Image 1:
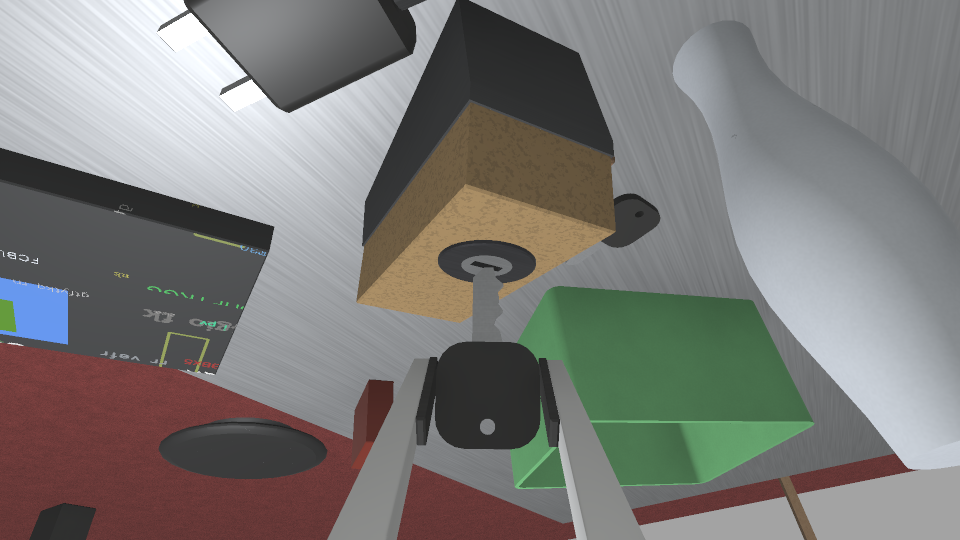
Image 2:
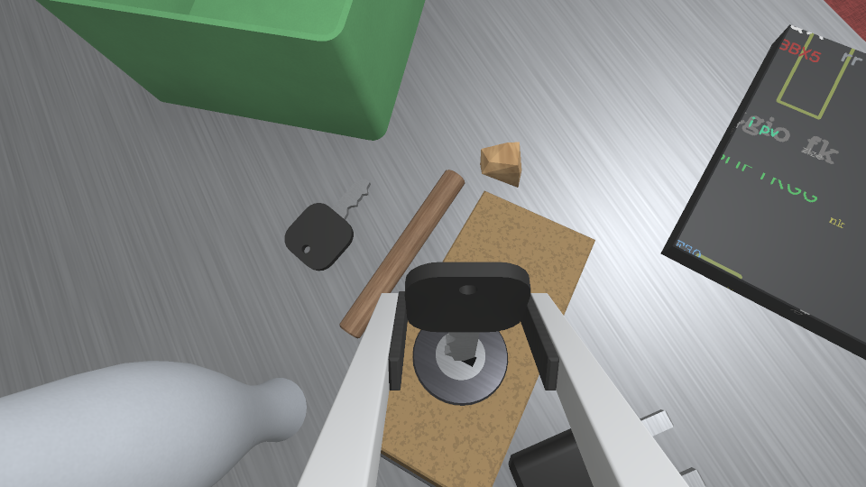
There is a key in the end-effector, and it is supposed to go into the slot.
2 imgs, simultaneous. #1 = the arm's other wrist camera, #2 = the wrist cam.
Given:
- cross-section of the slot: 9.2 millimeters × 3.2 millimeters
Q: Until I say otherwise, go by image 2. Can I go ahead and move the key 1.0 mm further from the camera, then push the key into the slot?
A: No. Tilt the key's back end 3° to the right and 5° nearer to the camera, pivoting on its tip. Twist it 28° clockwise, as seen from its back end. Then make that move, and push it straight in.
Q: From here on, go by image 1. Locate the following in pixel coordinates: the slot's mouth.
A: (486, 266)
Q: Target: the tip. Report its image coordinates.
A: (488, 268)
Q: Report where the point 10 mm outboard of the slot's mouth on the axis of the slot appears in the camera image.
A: (485, 299)
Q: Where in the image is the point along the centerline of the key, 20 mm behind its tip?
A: (488, 338)
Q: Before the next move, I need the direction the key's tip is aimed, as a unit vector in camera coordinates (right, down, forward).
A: [0.01, -0.95, 0.30]
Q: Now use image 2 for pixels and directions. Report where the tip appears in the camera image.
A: (458, 356)
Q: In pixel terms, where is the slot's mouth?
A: (460, 354)
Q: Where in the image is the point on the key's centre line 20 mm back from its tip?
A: (462, 327)
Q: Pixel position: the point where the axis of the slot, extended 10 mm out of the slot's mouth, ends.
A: (463, 344)
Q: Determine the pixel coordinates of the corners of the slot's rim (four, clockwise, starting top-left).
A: (449, 342), (477, 357), (472, 367), (444, 351)
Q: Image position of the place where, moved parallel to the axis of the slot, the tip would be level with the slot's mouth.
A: (458, 357)
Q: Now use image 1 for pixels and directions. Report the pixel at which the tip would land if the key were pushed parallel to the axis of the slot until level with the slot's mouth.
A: (488, 265)
